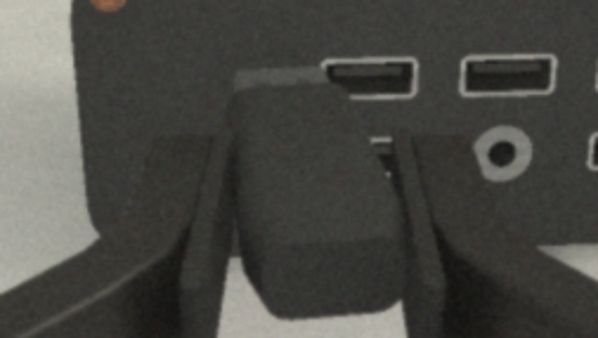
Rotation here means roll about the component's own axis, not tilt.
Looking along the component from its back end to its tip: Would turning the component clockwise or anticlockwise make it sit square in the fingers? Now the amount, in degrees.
0°
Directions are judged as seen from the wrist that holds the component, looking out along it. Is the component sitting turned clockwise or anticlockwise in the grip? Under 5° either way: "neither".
neither
